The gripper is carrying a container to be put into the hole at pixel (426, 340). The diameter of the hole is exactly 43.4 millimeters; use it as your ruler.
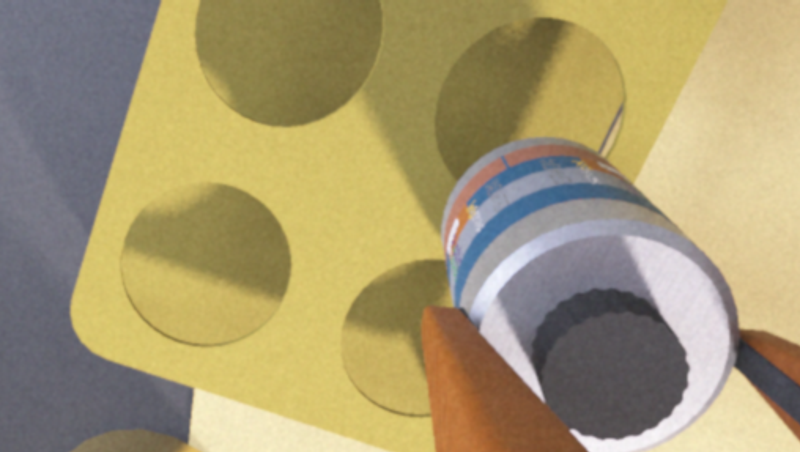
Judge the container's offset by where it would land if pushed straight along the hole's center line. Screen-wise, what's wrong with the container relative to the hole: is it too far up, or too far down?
It's too far up on the screen.
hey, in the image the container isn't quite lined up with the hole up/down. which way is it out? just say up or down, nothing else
up
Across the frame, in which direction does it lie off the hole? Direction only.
right
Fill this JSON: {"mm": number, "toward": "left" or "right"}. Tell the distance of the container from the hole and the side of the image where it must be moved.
{"mm": 20.0, "toward": "left"}
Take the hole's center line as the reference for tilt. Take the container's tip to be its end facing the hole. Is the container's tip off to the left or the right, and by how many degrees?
The right, 7°
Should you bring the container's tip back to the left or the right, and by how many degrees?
The left, 7°
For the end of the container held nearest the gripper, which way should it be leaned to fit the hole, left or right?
right
